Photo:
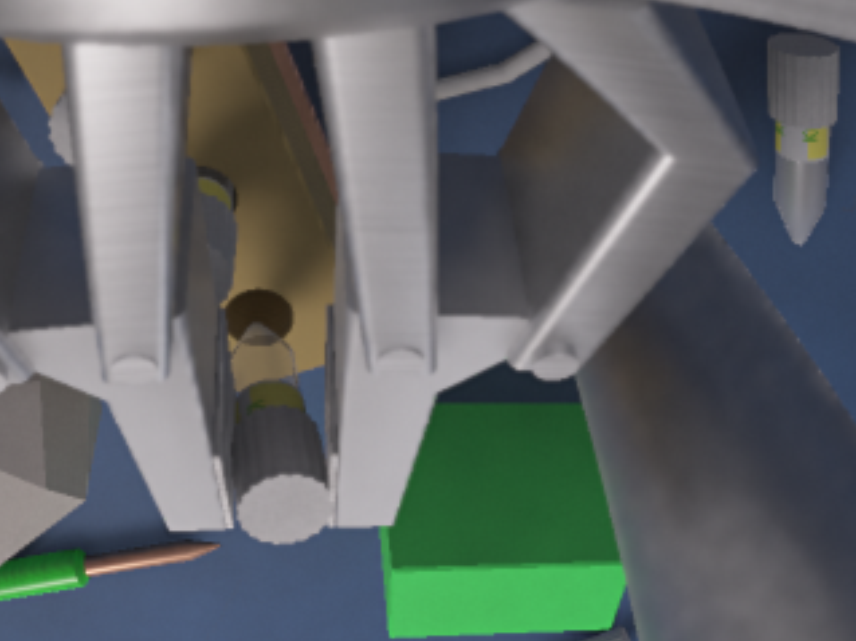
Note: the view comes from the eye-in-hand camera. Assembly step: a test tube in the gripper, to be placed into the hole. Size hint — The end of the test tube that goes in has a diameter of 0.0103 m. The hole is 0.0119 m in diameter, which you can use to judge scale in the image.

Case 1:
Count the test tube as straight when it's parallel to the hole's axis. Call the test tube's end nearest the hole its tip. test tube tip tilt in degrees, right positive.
-6.5
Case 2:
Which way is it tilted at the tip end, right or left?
left
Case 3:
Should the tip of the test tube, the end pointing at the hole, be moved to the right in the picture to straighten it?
Yes
